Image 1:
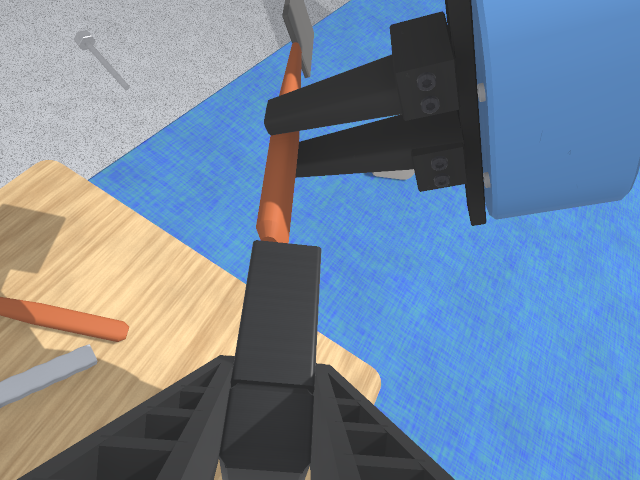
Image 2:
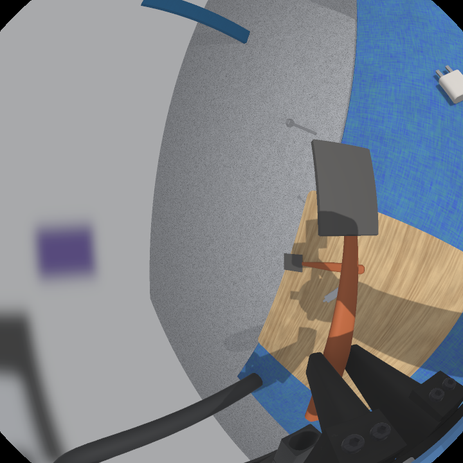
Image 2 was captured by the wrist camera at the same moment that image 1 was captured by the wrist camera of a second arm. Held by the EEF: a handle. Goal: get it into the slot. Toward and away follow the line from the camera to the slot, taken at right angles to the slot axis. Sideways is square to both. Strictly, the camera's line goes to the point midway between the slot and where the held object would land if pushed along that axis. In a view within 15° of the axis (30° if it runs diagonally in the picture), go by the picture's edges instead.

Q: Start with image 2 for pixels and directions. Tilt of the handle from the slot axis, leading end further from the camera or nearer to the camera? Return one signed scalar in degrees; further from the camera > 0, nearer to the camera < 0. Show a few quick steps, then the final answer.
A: If it were straight, the handle would be seen about 37° from end-on
It's seen about 37° from end-on
Its tail end leans 37 - 37 = 0°
Answer: 0
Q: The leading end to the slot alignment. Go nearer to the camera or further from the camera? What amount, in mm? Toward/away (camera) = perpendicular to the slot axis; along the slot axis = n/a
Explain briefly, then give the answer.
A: Image 2: leading end at (314,418), slot at (304,439)
Image 1: leading end at (271,245), slot at (284,270)
Let g be the gap along the axis, d the offset away from image 2's camera, and s the offset to the right in image 2
s ≈ 0.3 mm
In image 2 it looks 15.0 mm out along the axis: 0.51 g + 0.86 d = 15.0
In image 1 it looks 6.9 mm out along the axis: 0.82 g - 0.48 d - 0.31 s = 6.9
Solving: g = 13.9 mm, d = 9.2 mm
Answer: 9.2 mm nearer
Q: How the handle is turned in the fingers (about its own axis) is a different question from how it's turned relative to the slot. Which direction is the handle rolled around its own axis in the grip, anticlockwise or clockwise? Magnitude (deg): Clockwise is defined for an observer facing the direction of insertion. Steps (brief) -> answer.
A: Across its leading end, its midline runs from (307,419) to (320,416)
Square in the fingers, that would run from (307,419) to (320,416)
So it's rolled about 0°
Answer: 0 degrees
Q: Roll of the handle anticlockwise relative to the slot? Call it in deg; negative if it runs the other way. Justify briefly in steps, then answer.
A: Across its leading end, its midline runs from (307,419) to (320,416)
Matched to the slot, that would run from (309,421) to (319,415)
So it's rolled about 23° clockwise
Answer: -23
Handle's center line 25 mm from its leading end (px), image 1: (278,185)
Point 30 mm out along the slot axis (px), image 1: (293,189)
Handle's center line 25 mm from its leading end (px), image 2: (324,393)
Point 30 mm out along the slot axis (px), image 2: (315,414)
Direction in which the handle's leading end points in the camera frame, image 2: [0.00, 1.00, -0.02]
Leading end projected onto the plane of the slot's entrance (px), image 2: (309,429)
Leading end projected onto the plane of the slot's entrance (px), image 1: (266,284)
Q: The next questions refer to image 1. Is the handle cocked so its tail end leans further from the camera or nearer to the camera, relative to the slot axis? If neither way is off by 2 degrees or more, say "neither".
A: neither
